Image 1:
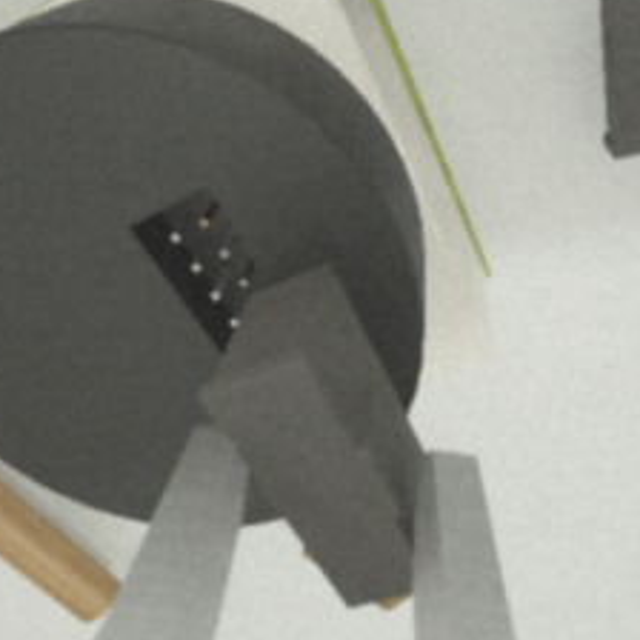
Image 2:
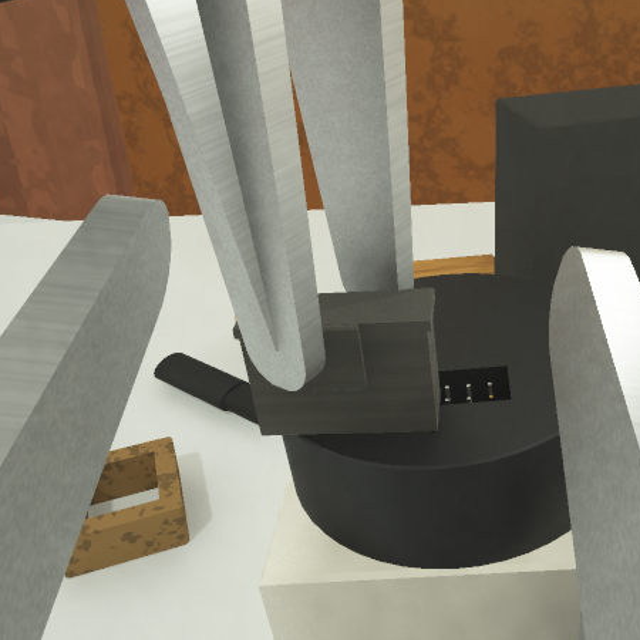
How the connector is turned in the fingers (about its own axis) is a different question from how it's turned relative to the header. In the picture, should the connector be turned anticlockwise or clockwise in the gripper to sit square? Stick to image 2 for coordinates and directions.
clockwise

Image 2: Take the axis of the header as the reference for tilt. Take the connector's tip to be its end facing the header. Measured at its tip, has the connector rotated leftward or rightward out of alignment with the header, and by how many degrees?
Leftward, 2°

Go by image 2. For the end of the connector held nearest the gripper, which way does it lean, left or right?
right

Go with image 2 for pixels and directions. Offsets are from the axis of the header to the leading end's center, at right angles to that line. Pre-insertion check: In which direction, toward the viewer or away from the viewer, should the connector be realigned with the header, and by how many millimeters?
Away from the viewer, 5.3 mm

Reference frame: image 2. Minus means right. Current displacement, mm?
14.3 mm

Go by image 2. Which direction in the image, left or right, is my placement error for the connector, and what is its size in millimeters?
Left, 14.3 mm

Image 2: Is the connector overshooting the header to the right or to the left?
left

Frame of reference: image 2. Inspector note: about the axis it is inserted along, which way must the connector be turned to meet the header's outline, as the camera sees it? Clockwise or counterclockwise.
counterclockwise

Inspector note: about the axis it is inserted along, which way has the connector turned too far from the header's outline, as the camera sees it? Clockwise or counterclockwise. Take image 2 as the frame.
clockwise
